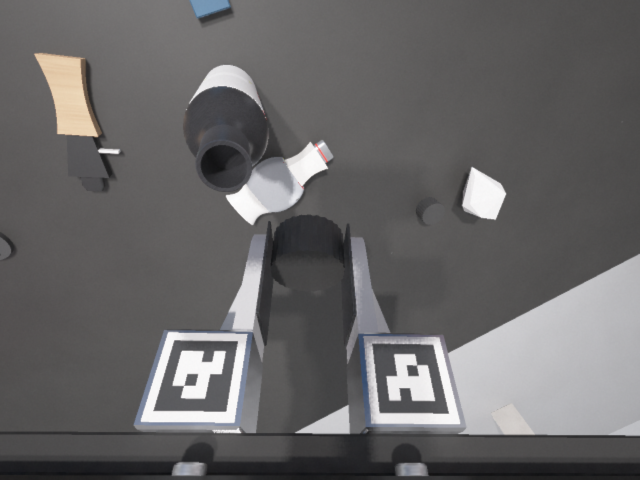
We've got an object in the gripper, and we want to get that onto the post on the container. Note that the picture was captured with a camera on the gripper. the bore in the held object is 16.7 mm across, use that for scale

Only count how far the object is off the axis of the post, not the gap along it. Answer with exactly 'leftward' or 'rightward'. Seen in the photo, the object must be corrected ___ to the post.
leftward
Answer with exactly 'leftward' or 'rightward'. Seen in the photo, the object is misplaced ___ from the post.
rightward
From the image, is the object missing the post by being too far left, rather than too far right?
No
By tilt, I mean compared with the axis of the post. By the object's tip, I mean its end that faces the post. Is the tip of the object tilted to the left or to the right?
The tip is tilted to the right.
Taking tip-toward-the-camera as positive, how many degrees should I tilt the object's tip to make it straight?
-17.1 degrees
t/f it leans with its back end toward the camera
false
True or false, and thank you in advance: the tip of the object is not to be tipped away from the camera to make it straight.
False
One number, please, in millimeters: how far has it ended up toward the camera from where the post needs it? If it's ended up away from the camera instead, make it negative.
-19.8 mm
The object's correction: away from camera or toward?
Toward the camera.
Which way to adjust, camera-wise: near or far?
Near.
